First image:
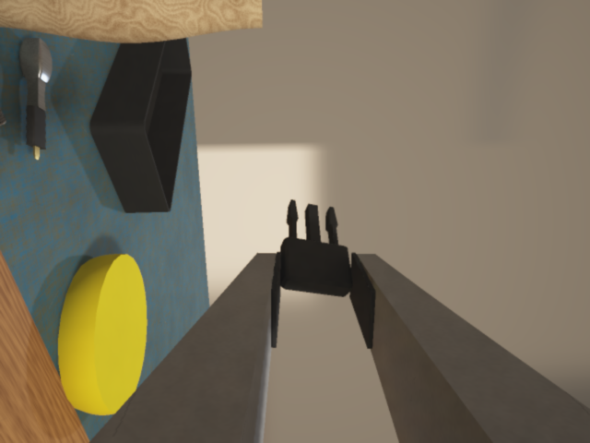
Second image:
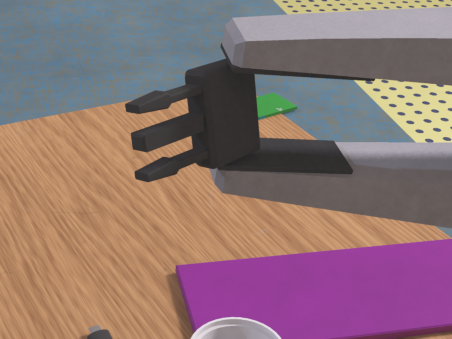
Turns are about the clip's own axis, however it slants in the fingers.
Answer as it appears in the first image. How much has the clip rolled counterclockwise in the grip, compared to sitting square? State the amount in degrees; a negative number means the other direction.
-16

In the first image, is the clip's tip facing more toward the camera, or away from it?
Away

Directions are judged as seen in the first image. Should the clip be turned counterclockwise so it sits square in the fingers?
Yes

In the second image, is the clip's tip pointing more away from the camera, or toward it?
Toward
